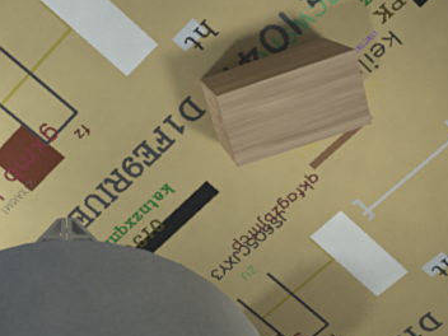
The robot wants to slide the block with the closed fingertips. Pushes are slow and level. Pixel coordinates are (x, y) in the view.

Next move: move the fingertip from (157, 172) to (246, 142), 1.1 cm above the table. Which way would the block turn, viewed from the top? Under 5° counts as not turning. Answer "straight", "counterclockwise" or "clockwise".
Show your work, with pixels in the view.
In the view, it goes mostly right.
The center of mass is at (281, 100).
The push's line passes below the center of mass.
Pushing right, below the center of mass, turns it counterclockwise.
Answer: counterclockwise
